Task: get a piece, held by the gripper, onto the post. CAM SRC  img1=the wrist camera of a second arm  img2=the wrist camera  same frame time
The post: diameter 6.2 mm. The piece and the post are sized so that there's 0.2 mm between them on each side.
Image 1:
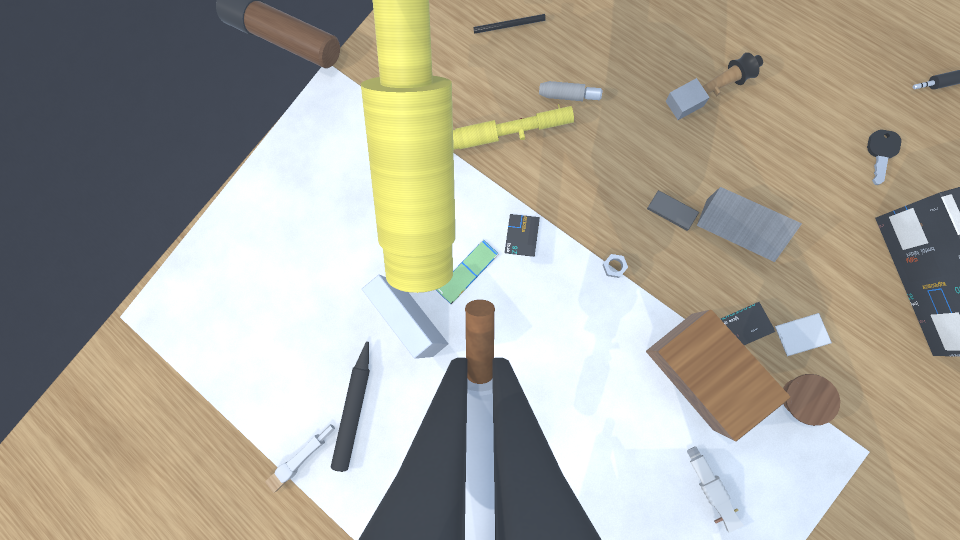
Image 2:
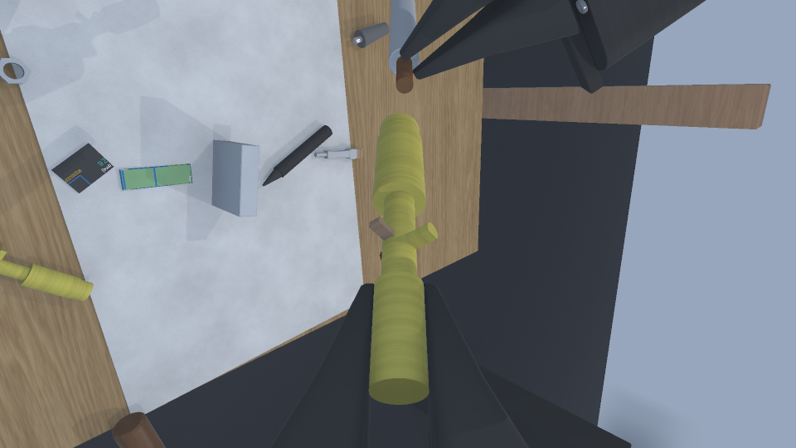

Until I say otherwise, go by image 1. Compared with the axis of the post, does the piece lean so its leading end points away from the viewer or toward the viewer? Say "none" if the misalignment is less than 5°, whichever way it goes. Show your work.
Leading end at [419, 275]
50 mm back along its center line: [403, 35]
If it were straight, that would be at [403, 35]
The difference has a component of 0.1 px away from the viewer
At about 0.74 px/mm, that's 0.1 / 0.74 = 0.1 mm
Its back end leans asin(0.1 / 50) = 0° that way
So: none
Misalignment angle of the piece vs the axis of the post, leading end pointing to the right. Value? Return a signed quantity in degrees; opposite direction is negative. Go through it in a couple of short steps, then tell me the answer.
Leading end at [419, 275]
50 mm back along its center line: [403, 35]
If it were straight, that would be at [403, 35]
The difference has a component of 0.4 px to the right
At about 5.64 px/mm, that's 0.4 / 5.64 = 0.1 mm
Its back end leans asin(0.1 / 50) = 0° that way
So: 0
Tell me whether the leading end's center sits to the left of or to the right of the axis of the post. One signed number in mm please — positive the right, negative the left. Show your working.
Leading end at [419, 275], post at [479, 307]
Gap along the axis ≈ 0.9 mm
Pushed straight on, it lands at [420, 278]
Its miss has a component of 58.7 px to the left
Scale that way ≈ 4.57 px/mm
Offset = 58.7 / 4.57 = 12.8 mm
So: -12.8
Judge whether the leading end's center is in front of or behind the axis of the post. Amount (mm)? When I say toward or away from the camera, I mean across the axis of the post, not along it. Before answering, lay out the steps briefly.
Image 1: leading end at [419, 275], post at [479, 307]
Image 2: leading end at [399, 130], post at [404, 85]
Let g be the gap along the axis, d the offset away from image 1's camera, and s the offset to the right in image 1
s ≈ -12.9 mm
In image 1 it looks 7.4 mm out along the axis: 0.82 g + 0.57 d + 0.04 s = 7.4
In image 2 it looks -2.4 mm across the axis (right is positive): -0.8 d - 0.6 s = -2.4
Solving: g = 0.8 mm, d = 12.7 mm
So: behind, 12.7 mm
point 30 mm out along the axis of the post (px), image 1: [479, 170]
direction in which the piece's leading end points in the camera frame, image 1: [0.00, 0.86, 0.51]
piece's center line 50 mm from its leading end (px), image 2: [399, 219]
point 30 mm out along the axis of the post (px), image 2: [405, 130]
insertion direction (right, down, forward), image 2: [0.00, -0.70, 0.72]
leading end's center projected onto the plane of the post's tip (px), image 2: [399, 129]
